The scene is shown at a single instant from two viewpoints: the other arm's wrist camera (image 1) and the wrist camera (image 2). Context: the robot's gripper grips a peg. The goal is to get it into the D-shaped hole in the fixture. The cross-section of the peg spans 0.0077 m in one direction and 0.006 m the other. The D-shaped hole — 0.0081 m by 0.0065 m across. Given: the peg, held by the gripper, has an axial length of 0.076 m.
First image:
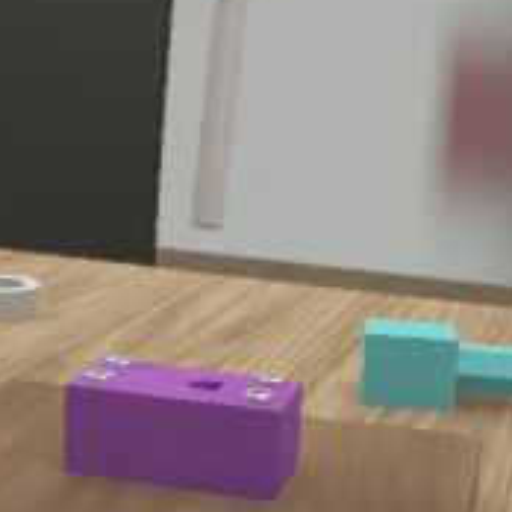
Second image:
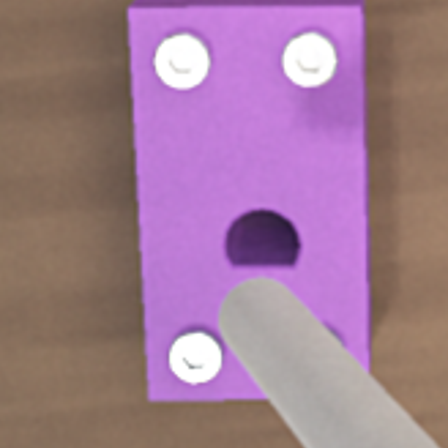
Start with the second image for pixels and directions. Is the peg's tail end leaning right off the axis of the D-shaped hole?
yes

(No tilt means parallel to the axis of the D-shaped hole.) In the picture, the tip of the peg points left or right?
left

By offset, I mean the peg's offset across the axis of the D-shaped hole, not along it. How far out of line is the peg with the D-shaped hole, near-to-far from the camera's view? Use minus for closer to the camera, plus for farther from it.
-2.8 mm

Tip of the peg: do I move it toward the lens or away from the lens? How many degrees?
Toward the lens, 7°

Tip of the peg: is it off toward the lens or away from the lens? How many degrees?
Away from the lens, 7°
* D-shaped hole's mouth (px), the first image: (208, 384)
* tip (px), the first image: (208, 226)
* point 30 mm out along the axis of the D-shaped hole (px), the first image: (217, 237)
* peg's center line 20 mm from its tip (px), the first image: (218, 129)
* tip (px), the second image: (258, 317)
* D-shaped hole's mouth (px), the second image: (262, 246)
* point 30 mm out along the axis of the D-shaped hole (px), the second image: (240, 335)
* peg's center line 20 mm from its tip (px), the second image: (311, 379)
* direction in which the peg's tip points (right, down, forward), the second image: [-0.34, -0.23, 0.91]
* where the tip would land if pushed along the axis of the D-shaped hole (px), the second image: (279, 225)
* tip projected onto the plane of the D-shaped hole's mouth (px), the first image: (199, 380)

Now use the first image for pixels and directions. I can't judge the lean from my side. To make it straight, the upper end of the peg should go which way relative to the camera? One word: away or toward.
toward

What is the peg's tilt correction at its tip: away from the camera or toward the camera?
The tip needs 17° away from the camera.

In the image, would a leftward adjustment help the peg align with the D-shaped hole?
No
